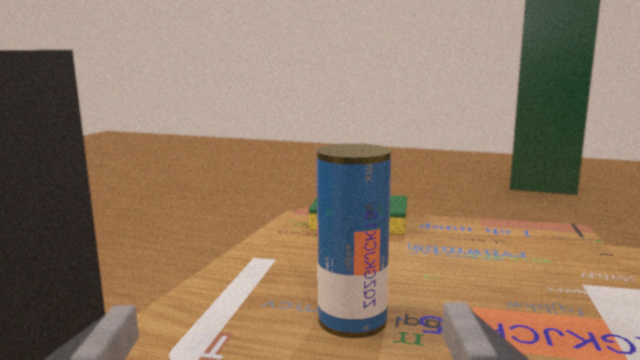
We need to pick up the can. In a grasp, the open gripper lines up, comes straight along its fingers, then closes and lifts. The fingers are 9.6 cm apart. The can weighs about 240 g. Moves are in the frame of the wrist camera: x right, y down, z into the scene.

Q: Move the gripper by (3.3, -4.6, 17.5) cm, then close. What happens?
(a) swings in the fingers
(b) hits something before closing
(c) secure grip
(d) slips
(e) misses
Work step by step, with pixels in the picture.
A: Open fingertips: (282, 178) and (429, 176)
Their height above the table: 12.1 cm
Way in: clear.
Between the pads: nothing. They close 0.5 cm short of it.
Answer: e

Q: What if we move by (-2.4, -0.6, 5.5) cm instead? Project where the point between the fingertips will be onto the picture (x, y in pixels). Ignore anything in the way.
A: (241, 271)

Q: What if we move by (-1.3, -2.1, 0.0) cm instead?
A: (249, 254)

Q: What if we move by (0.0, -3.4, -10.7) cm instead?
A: (231, 278)

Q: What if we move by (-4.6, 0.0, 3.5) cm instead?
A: (176, 295)

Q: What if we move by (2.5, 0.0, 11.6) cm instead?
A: (349, 261)

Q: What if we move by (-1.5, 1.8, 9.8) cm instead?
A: (271, 302)

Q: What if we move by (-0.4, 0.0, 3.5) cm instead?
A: (284, 295)
